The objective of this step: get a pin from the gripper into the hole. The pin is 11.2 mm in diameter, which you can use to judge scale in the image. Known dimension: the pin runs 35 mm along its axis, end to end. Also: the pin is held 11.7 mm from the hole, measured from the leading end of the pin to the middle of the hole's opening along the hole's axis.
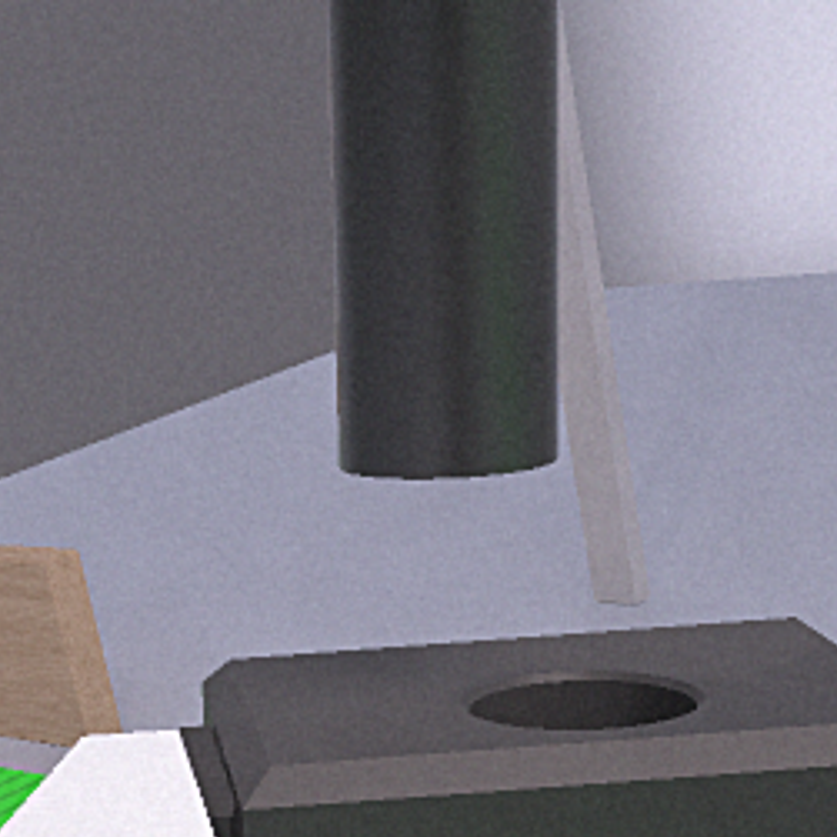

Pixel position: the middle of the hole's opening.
(582, 699)

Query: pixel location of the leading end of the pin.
(447, 462)

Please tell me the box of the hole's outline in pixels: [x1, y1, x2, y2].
[469, 672, 696, 728]

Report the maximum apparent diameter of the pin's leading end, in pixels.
219

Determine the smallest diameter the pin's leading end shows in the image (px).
32

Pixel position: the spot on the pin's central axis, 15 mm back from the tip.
(443, 156)

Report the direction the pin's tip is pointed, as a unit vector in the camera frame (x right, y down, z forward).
[0.06, 0.94, 0.34]

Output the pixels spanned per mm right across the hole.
19.9

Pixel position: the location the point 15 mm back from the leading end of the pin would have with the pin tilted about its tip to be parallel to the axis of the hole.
(442, 157)

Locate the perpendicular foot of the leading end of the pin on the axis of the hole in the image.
(582, 469)

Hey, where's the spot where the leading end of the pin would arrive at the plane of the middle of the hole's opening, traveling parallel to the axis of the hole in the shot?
(451, 683)

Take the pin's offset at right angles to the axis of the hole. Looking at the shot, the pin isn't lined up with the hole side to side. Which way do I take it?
Right

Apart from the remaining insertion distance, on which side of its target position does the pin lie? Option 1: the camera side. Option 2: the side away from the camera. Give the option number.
2
